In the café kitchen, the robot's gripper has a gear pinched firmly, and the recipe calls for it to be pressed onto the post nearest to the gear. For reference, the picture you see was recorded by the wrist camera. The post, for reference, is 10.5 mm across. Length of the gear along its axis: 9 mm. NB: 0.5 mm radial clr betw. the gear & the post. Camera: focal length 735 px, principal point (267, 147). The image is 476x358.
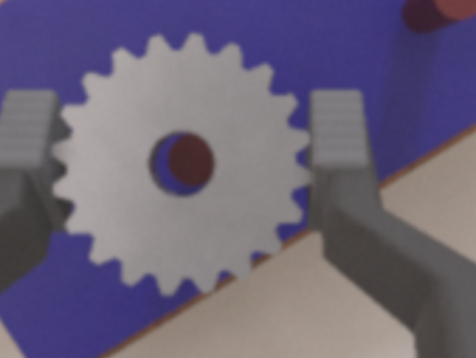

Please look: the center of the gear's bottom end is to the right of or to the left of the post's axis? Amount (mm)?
0.0 mm
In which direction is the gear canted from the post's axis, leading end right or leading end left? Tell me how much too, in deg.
0°
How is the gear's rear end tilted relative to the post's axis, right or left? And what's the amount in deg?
0°
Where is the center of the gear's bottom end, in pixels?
(187, 164)
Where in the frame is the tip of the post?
(193, 159)
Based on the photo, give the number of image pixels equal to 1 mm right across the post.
5.0
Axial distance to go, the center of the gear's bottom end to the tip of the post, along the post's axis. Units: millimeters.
Hard to tell from nearly end-on: probably 3 to 19 mm. A side view would settle it.
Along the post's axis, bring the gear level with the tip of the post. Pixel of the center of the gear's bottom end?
(193, 159)
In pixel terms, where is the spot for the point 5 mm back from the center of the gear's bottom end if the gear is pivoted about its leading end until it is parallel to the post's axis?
(184, 166)
